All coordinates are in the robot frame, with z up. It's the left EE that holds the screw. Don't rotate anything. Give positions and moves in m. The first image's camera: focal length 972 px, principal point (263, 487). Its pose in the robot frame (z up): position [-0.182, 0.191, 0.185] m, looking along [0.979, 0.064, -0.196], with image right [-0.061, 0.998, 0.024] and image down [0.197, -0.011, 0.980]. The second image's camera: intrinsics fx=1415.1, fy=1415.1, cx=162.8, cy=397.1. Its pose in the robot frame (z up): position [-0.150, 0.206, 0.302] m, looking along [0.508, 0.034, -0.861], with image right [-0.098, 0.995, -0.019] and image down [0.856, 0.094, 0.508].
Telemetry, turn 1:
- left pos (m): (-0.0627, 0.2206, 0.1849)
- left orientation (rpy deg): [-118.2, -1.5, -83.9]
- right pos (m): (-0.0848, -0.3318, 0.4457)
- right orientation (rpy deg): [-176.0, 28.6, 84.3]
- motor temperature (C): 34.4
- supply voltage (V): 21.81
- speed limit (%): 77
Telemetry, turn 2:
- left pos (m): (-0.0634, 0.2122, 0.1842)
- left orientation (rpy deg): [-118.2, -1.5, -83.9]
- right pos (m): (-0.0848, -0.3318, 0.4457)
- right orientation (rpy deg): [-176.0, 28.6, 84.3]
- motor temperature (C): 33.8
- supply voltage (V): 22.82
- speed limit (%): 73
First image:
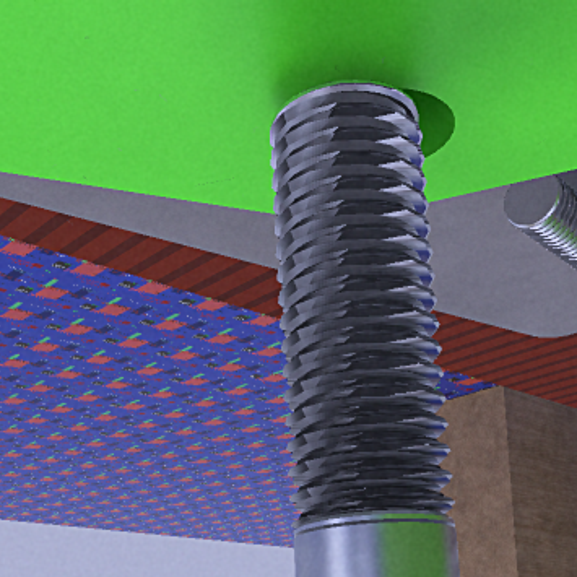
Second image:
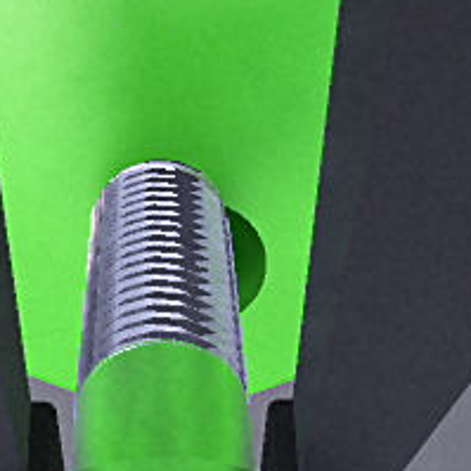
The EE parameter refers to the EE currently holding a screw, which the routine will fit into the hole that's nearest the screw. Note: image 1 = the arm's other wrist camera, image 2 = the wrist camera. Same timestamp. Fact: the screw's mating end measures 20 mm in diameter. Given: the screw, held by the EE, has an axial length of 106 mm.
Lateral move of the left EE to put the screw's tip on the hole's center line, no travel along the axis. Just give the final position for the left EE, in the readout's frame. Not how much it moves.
(-0.0555, 0.2185, 0.1842)

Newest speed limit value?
73%
